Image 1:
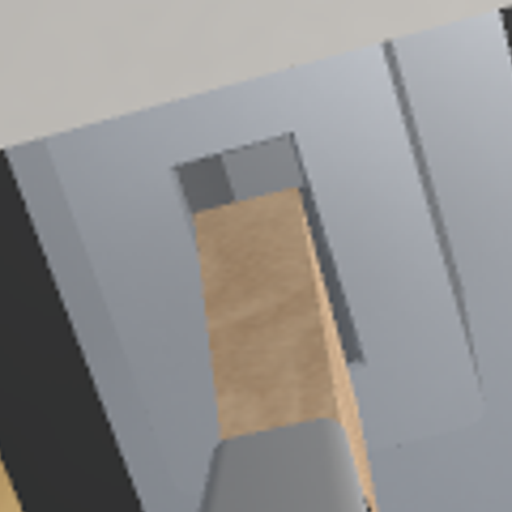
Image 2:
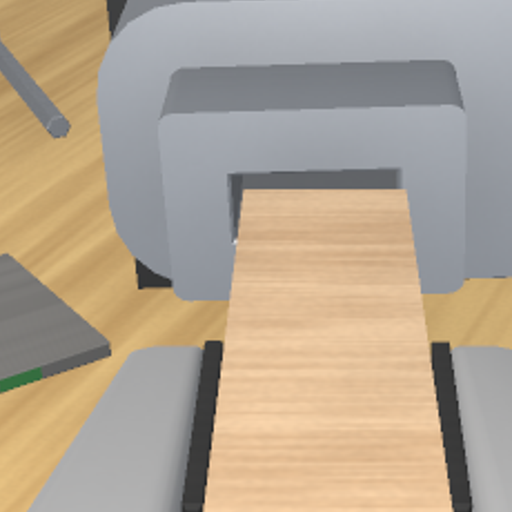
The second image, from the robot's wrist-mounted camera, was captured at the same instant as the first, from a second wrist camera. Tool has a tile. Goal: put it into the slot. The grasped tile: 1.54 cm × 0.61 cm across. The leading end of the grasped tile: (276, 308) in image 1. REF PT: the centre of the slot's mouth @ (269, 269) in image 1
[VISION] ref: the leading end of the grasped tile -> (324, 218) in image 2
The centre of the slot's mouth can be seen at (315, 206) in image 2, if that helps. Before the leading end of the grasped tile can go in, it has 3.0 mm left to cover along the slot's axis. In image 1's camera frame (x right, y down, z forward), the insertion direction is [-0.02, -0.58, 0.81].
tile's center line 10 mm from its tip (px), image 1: (291, 402)
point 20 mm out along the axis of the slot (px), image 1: (288, 463)
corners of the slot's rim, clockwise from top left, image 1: (175, 170), (289, 138), (360, 363), (251, 391)
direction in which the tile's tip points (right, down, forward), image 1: [-0.06, -0.58, 0.81]
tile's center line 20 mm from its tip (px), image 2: (325, 311)
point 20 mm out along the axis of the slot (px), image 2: (314, 302)
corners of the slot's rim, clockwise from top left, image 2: (230, 176), (397, 171), (398, 235), (234, 240)
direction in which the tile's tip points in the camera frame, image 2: [-0.01, -0.46, 0.89]
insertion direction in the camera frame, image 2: [-0.01, -0.49, 0.87]
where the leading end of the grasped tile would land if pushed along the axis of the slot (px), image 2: (324, 206)
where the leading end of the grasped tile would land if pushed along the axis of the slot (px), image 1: (274, 282)
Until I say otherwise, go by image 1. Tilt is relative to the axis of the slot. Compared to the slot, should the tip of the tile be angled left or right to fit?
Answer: Right.
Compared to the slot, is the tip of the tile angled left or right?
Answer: Left.
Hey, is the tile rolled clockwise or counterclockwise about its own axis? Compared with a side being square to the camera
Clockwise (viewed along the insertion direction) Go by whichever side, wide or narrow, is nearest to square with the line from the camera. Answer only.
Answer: counterclockwise
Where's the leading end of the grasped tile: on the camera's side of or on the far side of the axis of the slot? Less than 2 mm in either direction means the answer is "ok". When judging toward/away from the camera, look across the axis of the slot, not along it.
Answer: ok
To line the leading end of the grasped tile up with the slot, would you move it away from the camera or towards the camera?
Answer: towards
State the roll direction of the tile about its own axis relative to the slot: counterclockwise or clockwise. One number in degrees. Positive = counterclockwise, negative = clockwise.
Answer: -2
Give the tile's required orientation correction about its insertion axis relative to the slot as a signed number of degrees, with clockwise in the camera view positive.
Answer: -2°
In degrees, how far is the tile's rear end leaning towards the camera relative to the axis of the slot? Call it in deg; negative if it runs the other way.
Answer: 0
